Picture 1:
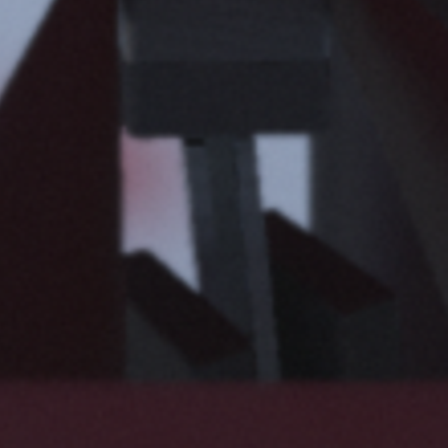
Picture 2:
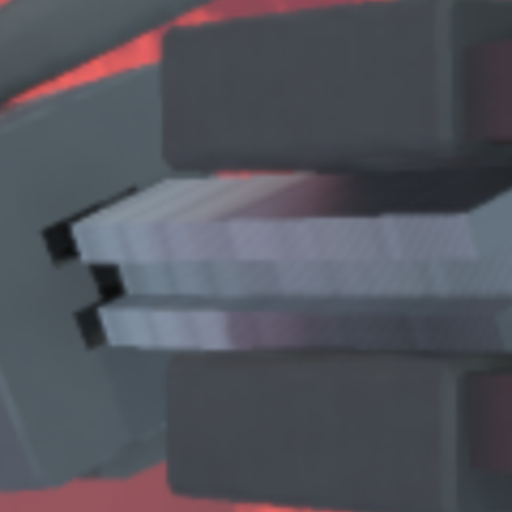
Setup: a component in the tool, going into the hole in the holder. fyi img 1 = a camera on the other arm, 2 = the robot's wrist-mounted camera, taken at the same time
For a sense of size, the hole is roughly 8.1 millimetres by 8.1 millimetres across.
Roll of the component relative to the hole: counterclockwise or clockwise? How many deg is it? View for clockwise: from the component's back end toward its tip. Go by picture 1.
0°

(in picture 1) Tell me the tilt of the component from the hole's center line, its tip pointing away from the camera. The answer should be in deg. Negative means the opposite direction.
-3

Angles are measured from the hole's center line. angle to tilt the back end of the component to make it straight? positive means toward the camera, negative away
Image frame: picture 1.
+3°

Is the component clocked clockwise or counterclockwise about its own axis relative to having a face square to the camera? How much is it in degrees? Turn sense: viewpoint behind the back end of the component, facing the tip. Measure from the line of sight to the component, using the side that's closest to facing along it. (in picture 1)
5° clockwise

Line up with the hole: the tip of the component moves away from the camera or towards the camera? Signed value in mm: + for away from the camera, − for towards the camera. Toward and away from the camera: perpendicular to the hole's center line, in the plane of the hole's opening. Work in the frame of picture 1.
0.0

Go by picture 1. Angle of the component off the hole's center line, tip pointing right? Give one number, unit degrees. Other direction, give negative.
-6

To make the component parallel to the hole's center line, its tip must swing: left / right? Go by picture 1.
right

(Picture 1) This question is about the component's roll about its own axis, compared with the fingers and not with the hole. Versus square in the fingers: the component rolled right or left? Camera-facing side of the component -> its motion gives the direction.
left

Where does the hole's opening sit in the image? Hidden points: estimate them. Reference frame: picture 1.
[215, 104]

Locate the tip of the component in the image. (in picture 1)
[215, 129]

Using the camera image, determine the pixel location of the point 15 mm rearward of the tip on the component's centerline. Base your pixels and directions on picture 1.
[228, 255]

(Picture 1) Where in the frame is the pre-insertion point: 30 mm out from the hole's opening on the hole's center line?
[215, 361]

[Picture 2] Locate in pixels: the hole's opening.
[112, 267]

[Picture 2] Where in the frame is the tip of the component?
[139, 262]

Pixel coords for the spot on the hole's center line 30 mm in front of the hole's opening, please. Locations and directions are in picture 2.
[439, 203]

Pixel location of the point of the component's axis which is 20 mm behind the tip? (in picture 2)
[353, 260]

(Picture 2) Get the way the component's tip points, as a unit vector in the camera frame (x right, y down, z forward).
[-0.67, 0.00, 0.74]

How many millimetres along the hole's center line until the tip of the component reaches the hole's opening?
2.8 mm

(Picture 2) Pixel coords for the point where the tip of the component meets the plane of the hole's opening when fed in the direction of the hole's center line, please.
[112, 267]

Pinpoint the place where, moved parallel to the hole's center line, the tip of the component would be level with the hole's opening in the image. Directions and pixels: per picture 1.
[215, 104]
